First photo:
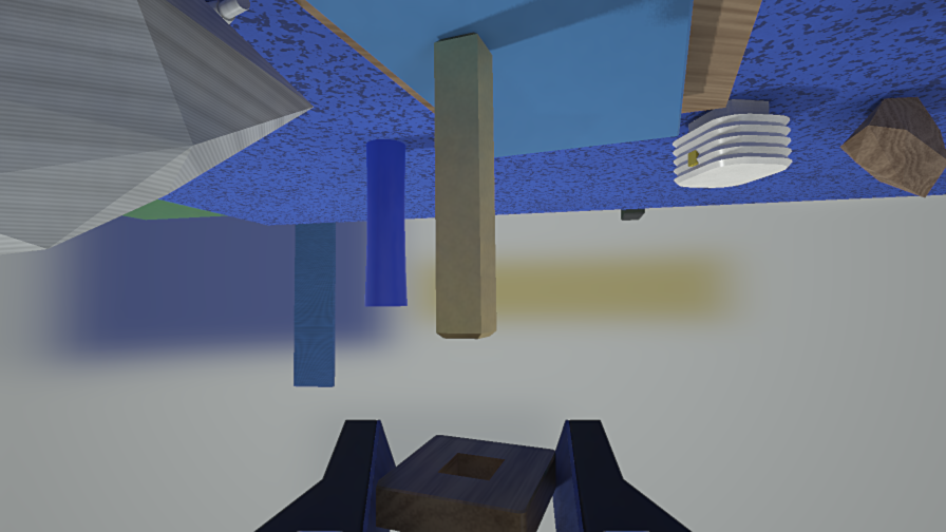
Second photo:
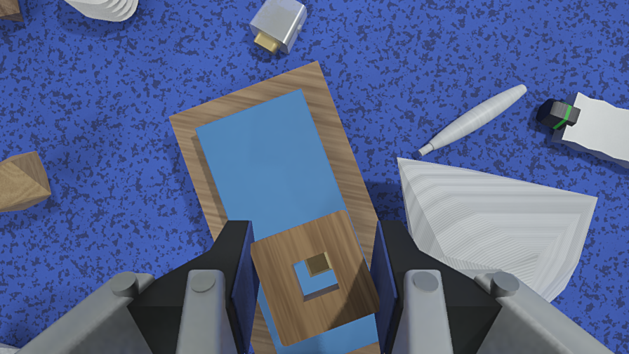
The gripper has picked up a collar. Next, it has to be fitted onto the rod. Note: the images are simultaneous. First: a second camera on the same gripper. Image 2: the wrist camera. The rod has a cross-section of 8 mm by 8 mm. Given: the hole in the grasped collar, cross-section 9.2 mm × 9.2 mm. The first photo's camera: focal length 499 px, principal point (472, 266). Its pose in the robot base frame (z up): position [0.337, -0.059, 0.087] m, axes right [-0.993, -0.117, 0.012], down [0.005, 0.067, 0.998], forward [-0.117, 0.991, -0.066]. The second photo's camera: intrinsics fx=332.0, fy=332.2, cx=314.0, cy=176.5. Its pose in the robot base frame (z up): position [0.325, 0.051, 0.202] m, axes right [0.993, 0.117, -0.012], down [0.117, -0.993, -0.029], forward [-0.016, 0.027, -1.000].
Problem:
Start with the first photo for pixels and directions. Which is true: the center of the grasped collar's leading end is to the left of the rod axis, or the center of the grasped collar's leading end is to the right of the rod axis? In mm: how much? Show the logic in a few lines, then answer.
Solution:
Leading end at (472, 465), rod at (467, 337)
Gap along the axis ≈ 22.3 mm
Pushed straight on, it lands at (470, 336)
Its miss has a component of 3.5 px right
Scale that way ≈ 5.76 px/mm
Offset = 3.5 / 5.76 = 0.6 mm
Answer: 0.6 mm right
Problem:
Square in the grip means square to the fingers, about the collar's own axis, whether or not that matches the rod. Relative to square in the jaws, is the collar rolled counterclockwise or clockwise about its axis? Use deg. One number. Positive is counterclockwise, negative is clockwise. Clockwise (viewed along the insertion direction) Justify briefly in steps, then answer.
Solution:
Across its leading end, its midline runs from (407, 456) to (544, 476)
Square in the fingers, that would run from (399, 465) to (545, 465)
So it's rolled about 20° counterclockwise
Answer: 20
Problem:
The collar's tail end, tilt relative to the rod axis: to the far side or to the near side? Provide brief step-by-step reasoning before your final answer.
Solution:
Leading end at (472, 465)
10 mm back along its center line: (472, 523)
If it were straight, that would be at (473, 525)
The difference has a component of 2.0 px to the far side
At about 2.61 px/mm, that's 2.0 / 2.61 = 0.8 mm
Its tail end leans asin(0.8 / 10) = 5° that way, so its leading end points to the near side
Answer: far side
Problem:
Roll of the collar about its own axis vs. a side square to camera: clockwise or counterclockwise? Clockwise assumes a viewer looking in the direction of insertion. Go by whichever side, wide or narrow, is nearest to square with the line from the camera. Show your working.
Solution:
Across its leading end, its midline runs from (407, 456) to (544, 476)
Square to the camera, that would run from (399, 465) to (544, 465)
So it's rolled about 20° counterclockwise
Answer: counterclockwise
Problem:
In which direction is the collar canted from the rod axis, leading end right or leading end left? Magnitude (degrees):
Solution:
1° right
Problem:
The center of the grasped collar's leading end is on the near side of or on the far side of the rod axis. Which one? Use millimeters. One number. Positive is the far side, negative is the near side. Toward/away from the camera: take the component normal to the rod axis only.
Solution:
2.6
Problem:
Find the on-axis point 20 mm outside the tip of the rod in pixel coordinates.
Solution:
(468, 457)
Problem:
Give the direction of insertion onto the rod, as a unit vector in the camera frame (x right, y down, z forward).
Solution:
[-0.01, -1.00, 0.07]
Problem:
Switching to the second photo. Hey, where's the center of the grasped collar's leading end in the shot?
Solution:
(314, 271)
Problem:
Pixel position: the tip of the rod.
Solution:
(317, 262)
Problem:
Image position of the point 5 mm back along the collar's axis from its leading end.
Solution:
(314, 275)
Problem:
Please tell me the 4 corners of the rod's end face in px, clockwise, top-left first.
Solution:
(305, 256), (322, 250), (329, 268), (311, 274)
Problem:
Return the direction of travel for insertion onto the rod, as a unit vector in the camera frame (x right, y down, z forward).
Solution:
[0.01, 0.03, 1.00]
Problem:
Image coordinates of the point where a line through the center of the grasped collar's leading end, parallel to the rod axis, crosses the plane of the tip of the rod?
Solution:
(315, 254)
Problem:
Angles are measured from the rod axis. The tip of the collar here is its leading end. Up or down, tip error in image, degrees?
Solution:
Down 4°
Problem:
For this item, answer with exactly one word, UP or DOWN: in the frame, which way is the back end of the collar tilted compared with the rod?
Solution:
UP
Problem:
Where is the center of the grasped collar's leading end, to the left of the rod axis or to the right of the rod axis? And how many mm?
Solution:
0.6 mm left
